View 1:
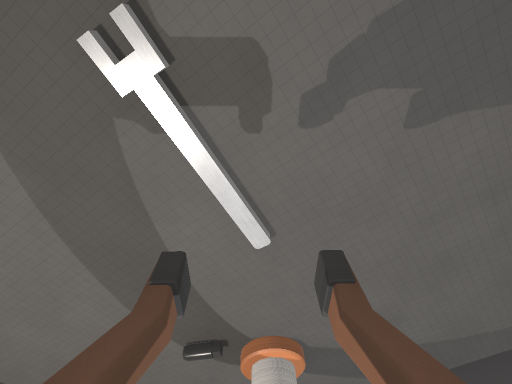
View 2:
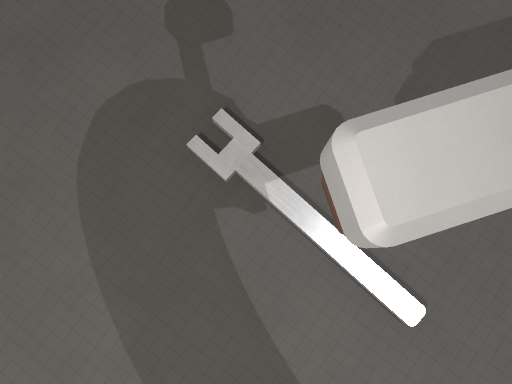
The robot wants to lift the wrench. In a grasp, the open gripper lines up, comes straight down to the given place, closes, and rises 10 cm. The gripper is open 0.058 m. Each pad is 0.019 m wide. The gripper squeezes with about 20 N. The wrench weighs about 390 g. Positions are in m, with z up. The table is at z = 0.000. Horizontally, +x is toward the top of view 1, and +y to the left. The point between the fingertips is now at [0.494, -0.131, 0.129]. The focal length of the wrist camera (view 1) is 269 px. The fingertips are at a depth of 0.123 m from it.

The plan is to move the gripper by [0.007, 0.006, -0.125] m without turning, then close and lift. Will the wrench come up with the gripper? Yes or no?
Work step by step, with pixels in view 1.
Open fingertips: [210, 152] and [279, 151]
Their height above the table: 0.004 m
Way in: a finger hits the wrench at [199, 166].
Answer: No

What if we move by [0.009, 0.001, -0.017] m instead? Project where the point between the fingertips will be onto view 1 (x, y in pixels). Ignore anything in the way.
[249, 229]

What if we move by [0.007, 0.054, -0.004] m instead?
[134, 252]

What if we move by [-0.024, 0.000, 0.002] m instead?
[253, 307]

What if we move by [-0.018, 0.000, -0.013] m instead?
[252, 275]

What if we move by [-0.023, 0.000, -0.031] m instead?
[252, 257]

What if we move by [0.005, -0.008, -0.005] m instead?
[269, 252]

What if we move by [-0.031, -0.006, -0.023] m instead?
[263, 277]

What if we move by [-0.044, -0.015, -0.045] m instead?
[274, 265]
